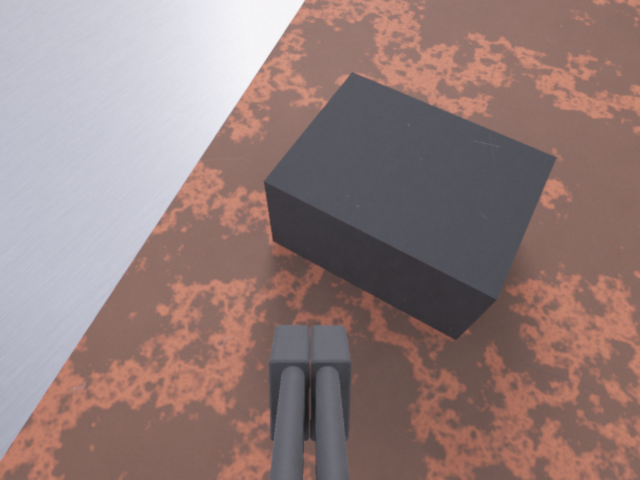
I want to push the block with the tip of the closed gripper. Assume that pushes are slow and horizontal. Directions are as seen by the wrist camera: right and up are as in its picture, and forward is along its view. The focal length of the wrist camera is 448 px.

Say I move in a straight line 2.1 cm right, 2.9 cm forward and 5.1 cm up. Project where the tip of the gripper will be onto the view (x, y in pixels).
(372, 194)

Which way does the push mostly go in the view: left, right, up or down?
up

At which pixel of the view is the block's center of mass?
(402, 202)

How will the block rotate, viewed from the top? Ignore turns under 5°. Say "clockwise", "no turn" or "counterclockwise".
clockwise

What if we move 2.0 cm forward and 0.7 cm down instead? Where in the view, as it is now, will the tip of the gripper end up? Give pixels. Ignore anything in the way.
(311, 367)

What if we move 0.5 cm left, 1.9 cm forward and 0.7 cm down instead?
(295, 367)

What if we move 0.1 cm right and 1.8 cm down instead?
(314, 424)

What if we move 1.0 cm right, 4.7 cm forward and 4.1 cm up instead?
(339, 224)
